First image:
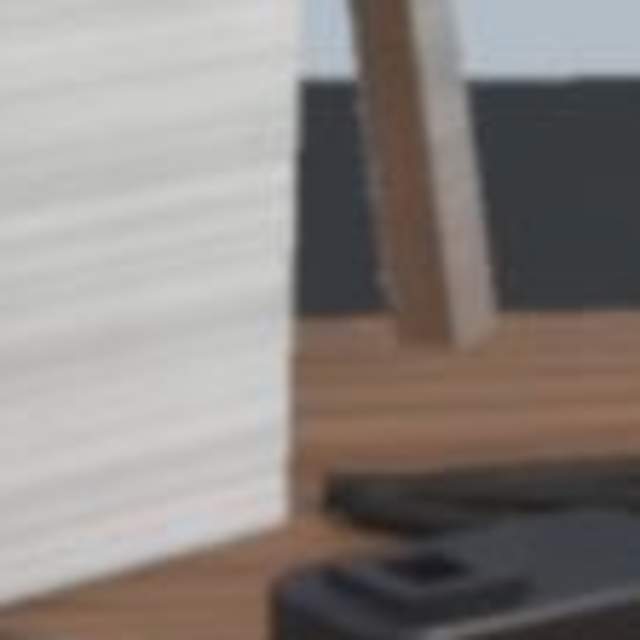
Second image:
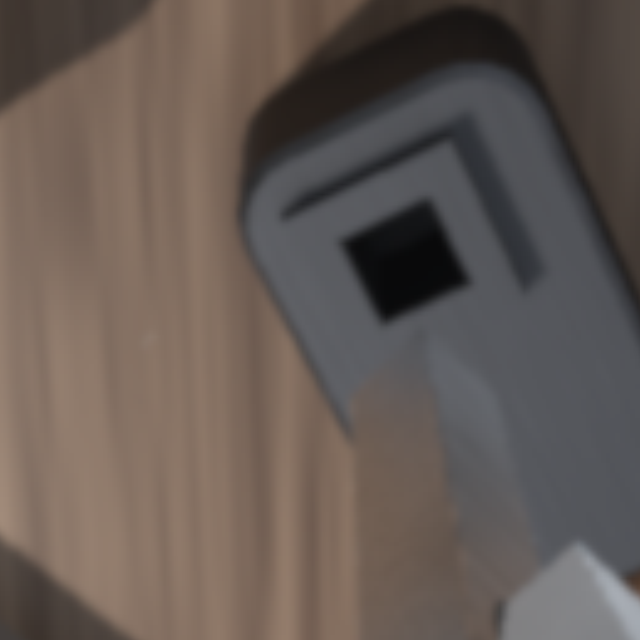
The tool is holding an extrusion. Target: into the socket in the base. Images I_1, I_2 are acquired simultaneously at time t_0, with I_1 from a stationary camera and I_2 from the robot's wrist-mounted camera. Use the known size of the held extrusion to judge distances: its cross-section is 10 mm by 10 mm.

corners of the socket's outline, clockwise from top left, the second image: (337, 240), (429, 195), (473, 283), (382, 326)
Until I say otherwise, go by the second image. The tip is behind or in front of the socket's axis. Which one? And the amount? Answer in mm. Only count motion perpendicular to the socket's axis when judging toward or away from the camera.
behind, 1.7 mm
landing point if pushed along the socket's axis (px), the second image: (412, 277)
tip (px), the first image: (445, 336)
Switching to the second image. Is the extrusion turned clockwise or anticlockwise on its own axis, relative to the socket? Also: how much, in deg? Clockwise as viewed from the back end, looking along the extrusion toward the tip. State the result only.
anticlockwise, 19°
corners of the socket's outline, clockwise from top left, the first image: (369, 565), (433, 551), (482, 572), (418, 585)
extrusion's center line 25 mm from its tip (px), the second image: (433, 473)
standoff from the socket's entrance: 30.8 mm
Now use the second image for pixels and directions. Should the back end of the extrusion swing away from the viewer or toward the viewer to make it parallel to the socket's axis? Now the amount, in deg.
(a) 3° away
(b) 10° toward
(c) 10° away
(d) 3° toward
c
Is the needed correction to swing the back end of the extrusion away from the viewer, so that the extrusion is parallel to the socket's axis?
yes
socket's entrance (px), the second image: (405, 262)
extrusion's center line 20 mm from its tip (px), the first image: (425, 187)
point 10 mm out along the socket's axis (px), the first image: (428, 494)
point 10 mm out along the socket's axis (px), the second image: (408, 298)
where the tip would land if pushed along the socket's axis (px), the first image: (437, 566)
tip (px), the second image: (423, 399)
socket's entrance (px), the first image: (426, 568)
